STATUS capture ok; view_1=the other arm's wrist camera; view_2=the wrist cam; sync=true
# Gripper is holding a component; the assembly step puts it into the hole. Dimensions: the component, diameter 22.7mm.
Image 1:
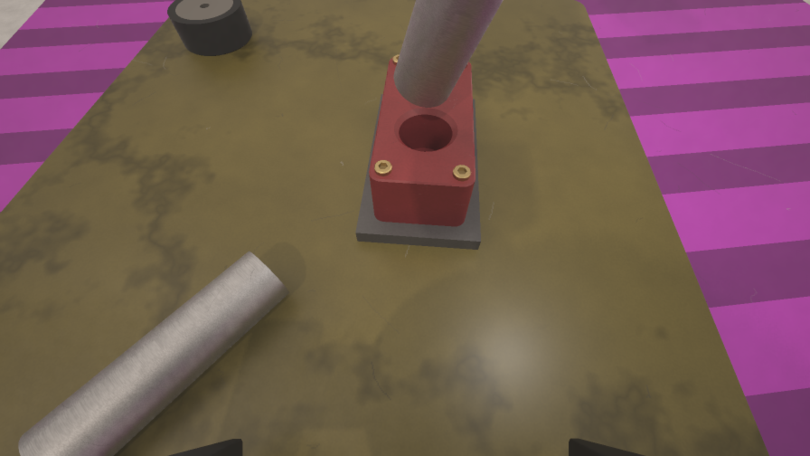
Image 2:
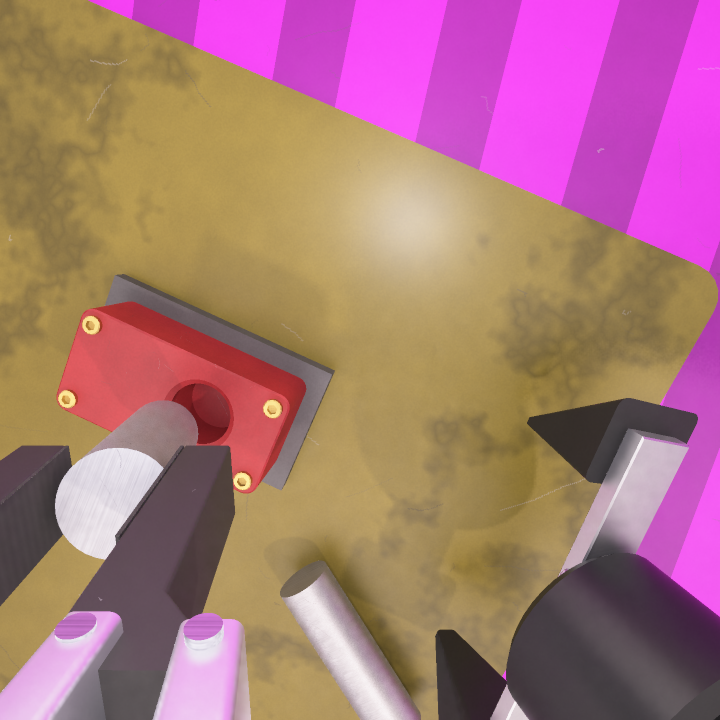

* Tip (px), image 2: (162, 434)
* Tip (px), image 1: (422, 81)
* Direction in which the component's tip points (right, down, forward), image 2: [-0.21, -0.05, 0.98]
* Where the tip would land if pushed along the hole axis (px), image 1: (420, 122)

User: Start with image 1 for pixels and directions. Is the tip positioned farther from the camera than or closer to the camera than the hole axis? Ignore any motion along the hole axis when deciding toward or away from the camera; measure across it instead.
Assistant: Farther

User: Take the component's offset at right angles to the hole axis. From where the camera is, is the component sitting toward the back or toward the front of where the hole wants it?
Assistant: back

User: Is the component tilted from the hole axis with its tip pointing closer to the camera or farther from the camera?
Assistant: Farther

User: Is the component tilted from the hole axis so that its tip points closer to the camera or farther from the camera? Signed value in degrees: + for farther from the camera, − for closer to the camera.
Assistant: 15

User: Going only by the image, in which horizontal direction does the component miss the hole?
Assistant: Leftward

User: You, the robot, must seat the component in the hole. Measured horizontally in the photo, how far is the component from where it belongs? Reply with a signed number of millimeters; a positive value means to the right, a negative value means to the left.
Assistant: -2.3 mm
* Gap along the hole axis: 19.7 mm
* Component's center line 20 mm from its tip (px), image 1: (440, 40)
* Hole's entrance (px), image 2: (197, 415)

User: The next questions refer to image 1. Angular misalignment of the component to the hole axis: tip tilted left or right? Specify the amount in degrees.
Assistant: 15° left

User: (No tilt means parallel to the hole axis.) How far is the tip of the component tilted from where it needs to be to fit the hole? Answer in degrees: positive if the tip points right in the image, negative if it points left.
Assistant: -15°
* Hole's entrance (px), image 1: (425, 128)
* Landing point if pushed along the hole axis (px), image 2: (187, 417)
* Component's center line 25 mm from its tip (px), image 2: (152, 449)
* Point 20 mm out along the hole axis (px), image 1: (428, 86)

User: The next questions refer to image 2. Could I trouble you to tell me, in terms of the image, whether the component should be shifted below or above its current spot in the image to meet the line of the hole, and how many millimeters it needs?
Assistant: Above, 0.7 mm

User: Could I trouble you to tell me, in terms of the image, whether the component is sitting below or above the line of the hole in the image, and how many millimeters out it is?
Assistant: Below, 0.7 mm

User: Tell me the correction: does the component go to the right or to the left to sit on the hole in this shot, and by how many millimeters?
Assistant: To the right, 4.1 millimeters
